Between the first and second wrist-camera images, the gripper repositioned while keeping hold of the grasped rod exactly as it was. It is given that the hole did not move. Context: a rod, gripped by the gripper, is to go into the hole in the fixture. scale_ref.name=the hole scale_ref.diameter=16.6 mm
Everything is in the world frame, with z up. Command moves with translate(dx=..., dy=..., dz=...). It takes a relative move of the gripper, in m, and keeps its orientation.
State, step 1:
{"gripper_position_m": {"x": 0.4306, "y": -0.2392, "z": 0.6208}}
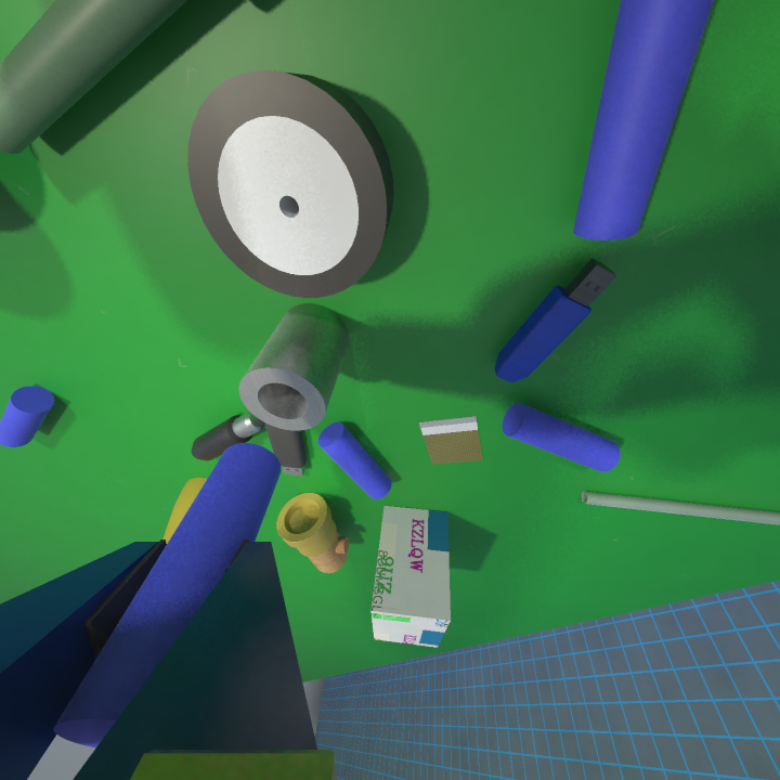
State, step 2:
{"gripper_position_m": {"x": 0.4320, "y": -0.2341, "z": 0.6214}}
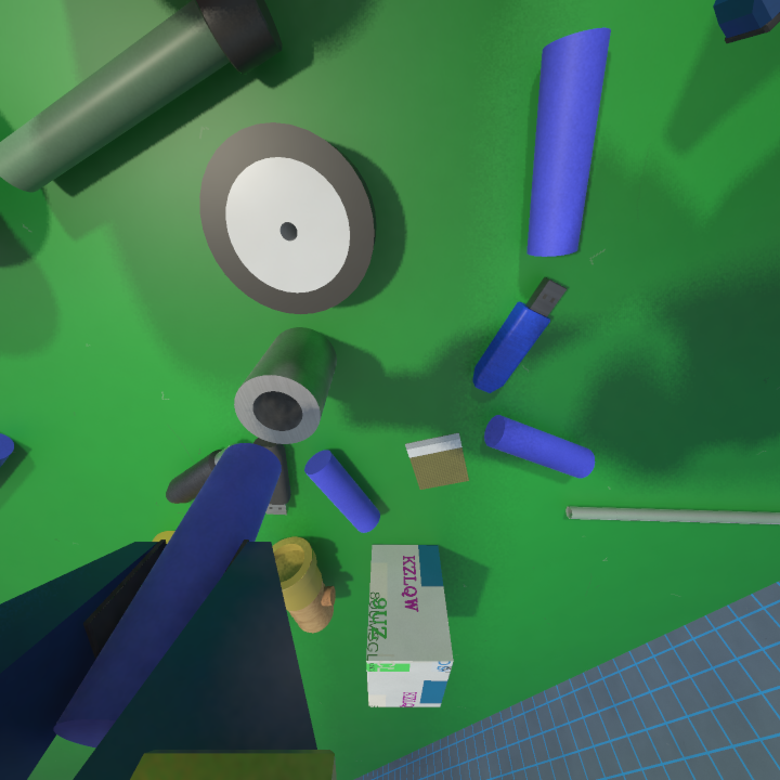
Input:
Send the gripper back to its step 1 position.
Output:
translate(dx=-0.0014, dy=-0.0051, dz=-0.0006)
